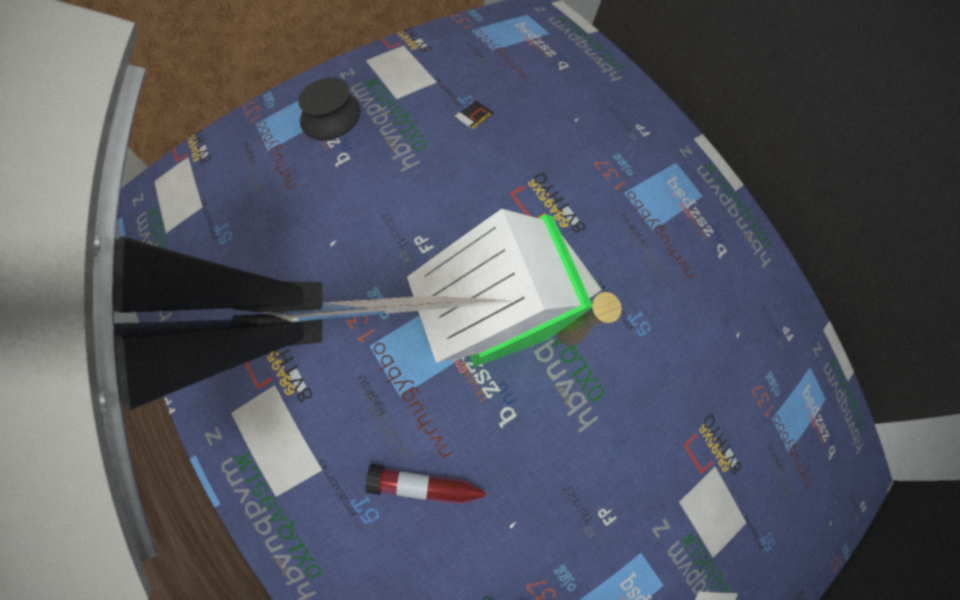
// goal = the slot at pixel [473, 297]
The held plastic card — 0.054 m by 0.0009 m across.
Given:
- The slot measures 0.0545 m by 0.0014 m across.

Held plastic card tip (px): (467, 298)
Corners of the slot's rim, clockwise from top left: (439, 315), (512, 272), (513, 275), (440, 318)
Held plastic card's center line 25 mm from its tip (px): (420, 302)
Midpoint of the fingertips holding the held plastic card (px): (306, 311)
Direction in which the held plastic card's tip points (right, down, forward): [0.74, -0.06, 0.67]
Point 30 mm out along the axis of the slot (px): (432, 298)
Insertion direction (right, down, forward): [0.61, -0.03, 0.79]
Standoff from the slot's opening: 24 mm
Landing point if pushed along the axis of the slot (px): (498, 297)
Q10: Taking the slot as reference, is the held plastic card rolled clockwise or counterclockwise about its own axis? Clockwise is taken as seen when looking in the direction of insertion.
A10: Clockwise
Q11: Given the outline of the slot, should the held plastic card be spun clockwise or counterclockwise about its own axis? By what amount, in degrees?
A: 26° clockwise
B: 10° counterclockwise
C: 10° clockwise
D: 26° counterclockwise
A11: D
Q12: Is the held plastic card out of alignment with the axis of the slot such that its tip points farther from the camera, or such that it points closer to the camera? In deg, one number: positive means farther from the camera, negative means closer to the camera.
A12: -10
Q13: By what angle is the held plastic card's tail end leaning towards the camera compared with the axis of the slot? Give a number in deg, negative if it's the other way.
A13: -10
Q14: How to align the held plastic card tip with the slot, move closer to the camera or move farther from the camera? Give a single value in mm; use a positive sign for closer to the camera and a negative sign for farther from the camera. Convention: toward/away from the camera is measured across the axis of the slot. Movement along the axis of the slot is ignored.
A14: -15
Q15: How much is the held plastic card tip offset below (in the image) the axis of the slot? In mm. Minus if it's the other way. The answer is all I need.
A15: +1
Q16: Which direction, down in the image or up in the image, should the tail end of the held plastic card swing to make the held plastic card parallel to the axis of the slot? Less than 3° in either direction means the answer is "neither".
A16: neither
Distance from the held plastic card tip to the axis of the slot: 15 mm
